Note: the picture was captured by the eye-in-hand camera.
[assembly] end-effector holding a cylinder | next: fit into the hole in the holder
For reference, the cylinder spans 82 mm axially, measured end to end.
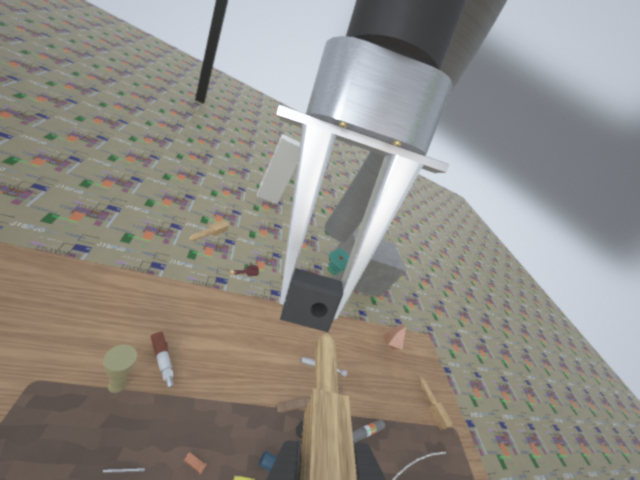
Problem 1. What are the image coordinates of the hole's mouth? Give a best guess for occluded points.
[318, 310]
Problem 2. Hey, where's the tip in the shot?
[325, 336]
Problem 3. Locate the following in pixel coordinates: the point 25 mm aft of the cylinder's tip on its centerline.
[325, 368]
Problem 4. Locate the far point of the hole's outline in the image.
[318, 317]
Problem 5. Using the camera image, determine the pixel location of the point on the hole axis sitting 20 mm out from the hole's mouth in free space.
[318, 328]
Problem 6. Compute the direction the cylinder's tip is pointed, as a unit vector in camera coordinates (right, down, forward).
[0.01, -0.33, 0.94]
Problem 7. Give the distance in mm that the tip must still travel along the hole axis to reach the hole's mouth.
24.1 mm
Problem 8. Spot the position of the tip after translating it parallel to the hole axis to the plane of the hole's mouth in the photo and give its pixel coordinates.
[325, 313]
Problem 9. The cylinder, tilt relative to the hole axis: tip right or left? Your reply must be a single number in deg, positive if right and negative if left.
0
